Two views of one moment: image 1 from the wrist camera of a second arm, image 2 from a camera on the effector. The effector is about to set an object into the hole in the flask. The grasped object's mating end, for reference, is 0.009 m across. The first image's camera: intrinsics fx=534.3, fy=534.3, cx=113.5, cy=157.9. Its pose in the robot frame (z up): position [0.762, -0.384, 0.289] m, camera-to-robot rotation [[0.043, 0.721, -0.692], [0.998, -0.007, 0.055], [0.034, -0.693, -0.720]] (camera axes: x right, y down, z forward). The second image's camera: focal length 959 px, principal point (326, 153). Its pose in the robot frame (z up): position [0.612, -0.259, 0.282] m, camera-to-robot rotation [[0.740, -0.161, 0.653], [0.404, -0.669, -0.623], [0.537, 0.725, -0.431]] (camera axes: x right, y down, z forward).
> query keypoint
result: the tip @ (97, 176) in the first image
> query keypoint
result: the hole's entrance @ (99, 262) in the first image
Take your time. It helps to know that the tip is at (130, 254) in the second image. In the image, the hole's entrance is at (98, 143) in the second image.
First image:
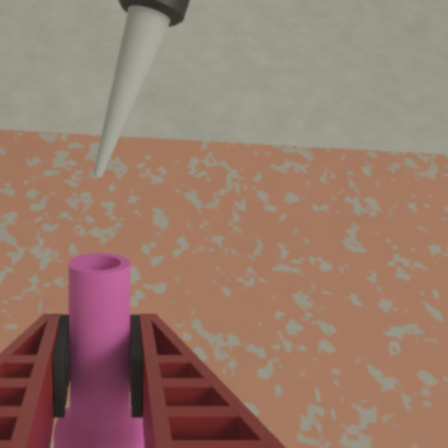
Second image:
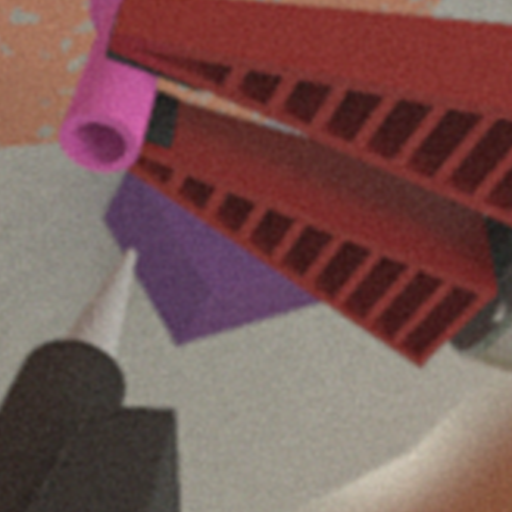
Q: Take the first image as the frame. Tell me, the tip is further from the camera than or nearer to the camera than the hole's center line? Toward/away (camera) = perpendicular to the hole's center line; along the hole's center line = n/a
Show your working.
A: The first image: tip at (97, 176), hole at (99, 262)
The second image: tip at (130, 254), hole at (98, 143)
Let g be the gap along the axis, d the offset away from the first image's camera, and s the offset to the right in the first image
s ≈ -0.4 mm
In the first image it looks 17.3 mm out along the axis: 0.95 g + 0.32 d = 17.3
In the second image it looks 10.3 mm across the axis (right is positive): -1.0 d + 0.06 s = 10.3
Solving: g = 21.7 mm, d = -10.3 mm
So: Nearer

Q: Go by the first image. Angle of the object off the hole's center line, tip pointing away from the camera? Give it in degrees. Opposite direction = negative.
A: -8

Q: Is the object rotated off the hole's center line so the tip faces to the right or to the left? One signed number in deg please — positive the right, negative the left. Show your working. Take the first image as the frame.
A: Tip at (97, 176)
30 mm back along its center line: (142, 36)
If it were straight, that would be at (96, 25)
The difference has a component of 46.5 px to the right
At about 4.98 px/mm, that's 46.5 / 4.98 = 9.3 mm
Its back end leans asin(9.3 / 30) = 18° that way, so its tip points to the left
So: -18
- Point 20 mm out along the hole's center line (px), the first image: (98, 176)
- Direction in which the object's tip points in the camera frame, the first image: [-0.31, 0.95, -0.01]
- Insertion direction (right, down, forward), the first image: [0.00, 0.99, 0.13]
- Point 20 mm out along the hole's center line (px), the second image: (72, 224)
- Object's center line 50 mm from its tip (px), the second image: (40, 457)
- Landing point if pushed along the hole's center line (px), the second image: (153, 164)
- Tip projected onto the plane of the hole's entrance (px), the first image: (97, 278)
